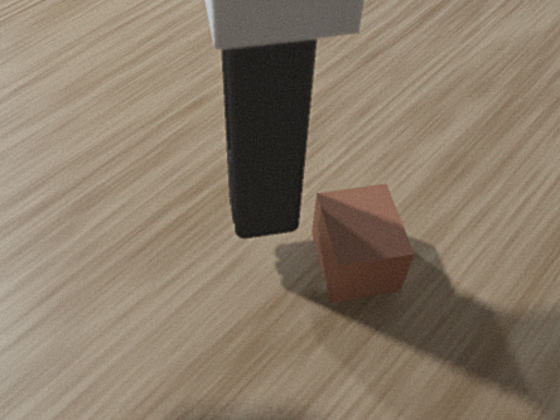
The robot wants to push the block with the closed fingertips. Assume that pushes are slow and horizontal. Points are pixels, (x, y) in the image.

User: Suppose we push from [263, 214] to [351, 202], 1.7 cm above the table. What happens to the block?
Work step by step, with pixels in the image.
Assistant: In the image, it goes mostly right.
The center of mass is at [358, 242]. Projected to the push's height, it's at [361, 232].
The push's line passes above the center of mass.
Pushing right, above the center of mass, turns it clockwise.
Answer: It slides, and turns clockwise by about 50° (seen from above).
